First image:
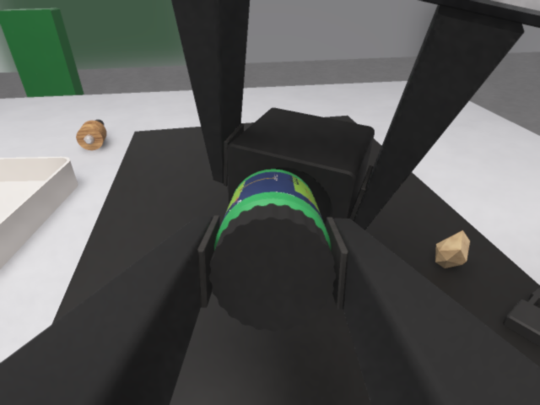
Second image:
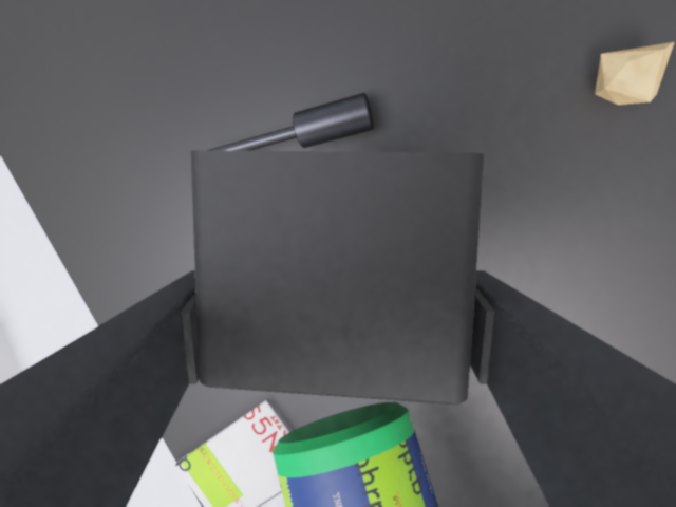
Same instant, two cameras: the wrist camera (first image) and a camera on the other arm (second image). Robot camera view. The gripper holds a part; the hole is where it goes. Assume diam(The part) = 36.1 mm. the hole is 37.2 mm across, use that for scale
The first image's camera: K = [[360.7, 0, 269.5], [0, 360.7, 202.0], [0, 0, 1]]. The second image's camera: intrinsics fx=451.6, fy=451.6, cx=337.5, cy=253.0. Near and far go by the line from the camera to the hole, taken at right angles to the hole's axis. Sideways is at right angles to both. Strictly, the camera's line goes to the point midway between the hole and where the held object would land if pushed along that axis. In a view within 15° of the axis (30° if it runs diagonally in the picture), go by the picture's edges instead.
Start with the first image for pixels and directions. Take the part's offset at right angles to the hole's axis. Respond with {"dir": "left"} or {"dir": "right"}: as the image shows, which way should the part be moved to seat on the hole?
{"dir": "right"}

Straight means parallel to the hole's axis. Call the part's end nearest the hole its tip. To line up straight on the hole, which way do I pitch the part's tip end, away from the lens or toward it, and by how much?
Toward the lens, 26°

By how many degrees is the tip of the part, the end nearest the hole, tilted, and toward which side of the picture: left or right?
11° to the left

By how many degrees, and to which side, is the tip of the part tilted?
11° to the left

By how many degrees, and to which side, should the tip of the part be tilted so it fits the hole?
11° to the right

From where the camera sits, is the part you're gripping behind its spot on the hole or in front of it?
In front

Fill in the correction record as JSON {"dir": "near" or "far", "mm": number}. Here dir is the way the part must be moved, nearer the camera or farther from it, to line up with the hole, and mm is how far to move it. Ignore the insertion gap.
{"dir": "far", "mm": 5.1}
